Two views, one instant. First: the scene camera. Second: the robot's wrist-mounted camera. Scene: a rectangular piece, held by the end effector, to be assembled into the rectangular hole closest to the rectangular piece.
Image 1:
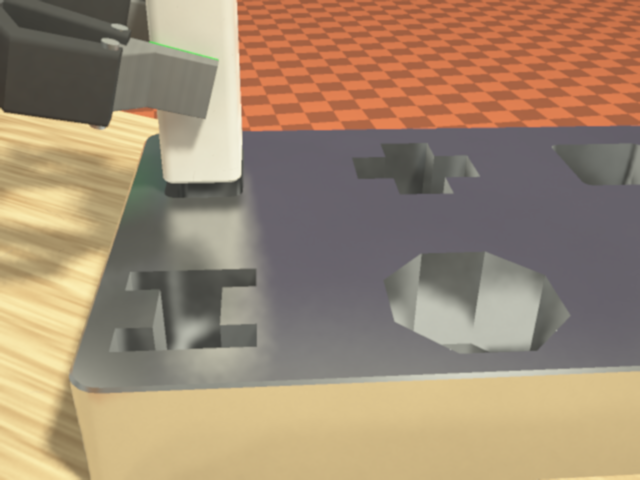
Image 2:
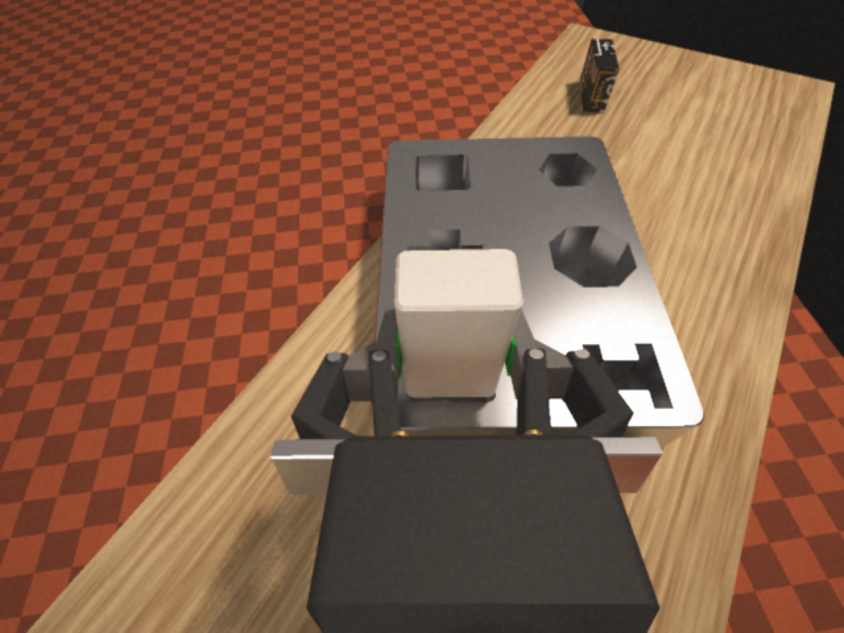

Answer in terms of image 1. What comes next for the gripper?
It's lined up and straight, so push it straight in.
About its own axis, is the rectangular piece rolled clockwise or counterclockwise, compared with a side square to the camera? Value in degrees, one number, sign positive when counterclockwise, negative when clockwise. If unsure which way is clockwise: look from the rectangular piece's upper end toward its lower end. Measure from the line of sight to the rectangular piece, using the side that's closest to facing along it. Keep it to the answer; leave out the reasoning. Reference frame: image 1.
-5
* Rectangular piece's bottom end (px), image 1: [205, 158]
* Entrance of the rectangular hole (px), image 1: [206, 170]
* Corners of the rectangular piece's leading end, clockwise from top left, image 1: [177, 138], [238, 137], [237, 181], [166, 183]
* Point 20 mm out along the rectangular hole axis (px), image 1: [202, 116]
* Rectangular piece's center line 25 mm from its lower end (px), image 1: [200, 88]
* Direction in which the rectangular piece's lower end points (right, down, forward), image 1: [-0.02, 0.86, 0.51]
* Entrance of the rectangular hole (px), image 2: [450, 376]
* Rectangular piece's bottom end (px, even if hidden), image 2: [450, 372]
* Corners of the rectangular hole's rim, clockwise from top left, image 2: [407, 353], [491, 352], [496, 402], [406, 402]
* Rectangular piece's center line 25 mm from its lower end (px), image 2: [452, 345]
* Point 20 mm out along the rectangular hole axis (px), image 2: [452, 356]
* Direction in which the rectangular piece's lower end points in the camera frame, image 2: [0.02, 0.53, 0.85]
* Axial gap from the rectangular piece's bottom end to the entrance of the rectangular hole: 4.4 mm
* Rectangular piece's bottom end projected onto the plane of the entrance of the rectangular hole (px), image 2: [449, 377]
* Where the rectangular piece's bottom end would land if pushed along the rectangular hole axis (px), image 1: [206, 170]
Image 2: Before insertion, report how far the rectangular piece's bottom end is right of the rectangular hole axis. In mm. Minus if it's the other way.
-0.3
